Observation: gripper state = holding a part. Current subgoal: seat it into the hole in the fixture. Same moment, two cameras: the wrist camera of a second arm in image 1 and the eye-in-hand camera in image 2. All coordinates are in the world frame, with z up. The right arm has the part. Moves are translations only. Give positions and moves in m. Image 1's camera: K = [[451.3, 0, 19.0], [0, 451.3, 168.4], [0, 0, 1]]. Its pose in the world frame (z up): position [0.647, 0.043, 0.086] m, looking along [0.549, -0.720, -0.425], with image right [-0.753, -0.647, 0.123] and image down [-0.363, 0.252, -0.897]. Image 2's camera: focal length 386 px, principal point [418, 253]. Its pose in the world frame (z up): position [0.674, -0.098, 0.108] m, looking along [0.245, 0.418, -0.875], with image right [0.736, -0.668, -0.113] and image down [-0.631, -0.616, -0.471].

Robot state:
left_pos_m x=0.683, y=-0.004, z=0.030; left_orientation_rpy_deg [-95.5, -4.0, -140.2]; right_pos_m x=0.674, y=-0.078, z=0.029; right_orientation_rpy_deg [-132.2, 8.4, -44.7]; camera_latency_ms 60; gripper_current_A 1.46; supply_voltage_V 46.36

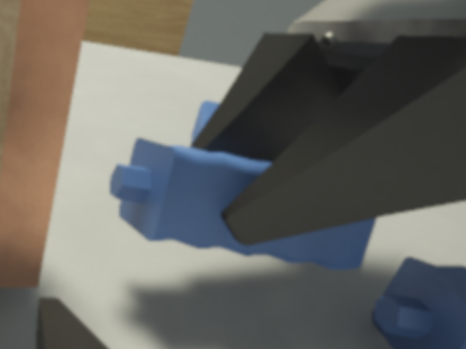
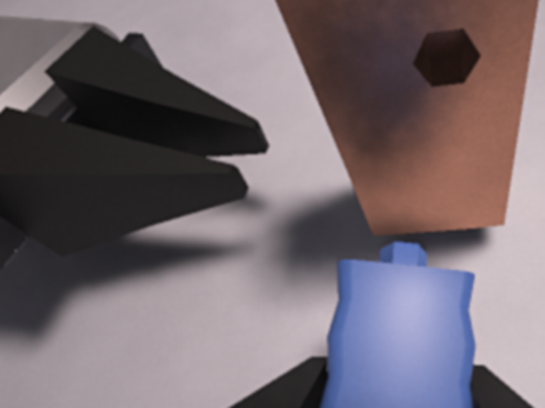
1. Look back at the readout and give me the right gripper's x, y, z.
x=0.674, y=-0.078, z=0.029
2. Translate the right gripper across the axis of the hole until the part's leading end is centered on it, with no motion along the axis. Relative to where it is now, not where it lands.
x=0.009, y=-0.008, z=0.030
